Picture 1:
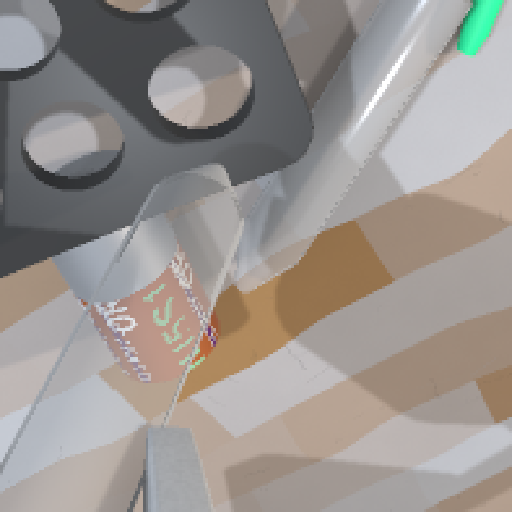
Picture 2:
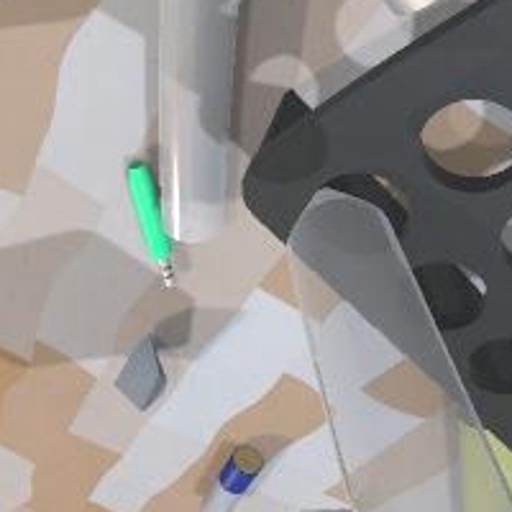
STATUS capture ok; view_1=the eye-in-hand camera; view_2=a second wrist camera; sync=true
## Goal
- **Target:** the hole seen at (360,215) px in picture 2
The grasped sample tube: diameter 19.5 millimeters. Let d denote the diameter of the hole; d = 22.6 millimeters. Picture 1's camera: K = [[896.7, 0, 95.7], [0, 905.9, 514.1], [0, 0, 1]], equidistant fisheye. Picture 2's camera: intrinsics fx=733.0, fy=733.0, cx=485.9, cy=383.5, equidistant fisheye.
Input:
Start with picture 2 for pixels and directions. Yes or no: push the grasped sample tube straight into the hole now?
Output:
No. Tilt the grasped sample tube's rear end 16.5° left and 9.6° to the far side, pivoting on its tip. Move the grasped sample tube 8.1 mm right and 10.6 mm to the far side. Then slide it straight in.
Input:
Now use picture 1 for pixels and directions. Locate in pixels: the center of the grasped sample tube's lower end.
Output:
[215, 173]
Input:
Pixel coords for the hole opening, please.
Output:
[201, 94]
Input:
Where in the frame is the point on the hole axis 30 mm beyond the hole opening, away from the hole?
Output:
[217, 162]
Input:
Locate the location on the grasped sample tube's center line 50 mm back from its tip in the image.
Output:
[146, 318]
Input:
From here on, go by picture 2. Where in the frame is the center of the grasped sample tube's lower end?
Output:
[325, 198]
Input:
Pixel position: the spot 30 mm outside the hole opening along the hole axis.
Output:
[342, 308]
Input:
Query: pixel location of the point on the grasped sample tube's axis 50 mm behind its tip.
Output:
[380, 362]
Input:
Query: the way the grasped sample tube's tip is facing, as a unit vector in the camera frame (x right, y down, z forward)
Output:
[-0.33, -0.67, 0.66]
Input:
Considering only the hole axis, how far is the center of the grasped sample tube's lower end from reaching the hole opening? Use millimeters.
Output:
11.3 mm
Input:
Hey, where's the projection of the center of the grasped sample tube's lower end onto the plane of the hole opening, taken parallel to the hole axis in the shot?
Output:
[333, 168]
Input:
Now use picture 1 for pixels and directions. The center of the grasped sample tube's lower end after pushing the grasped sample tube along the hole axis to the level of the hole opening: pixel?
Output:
[209, 148]
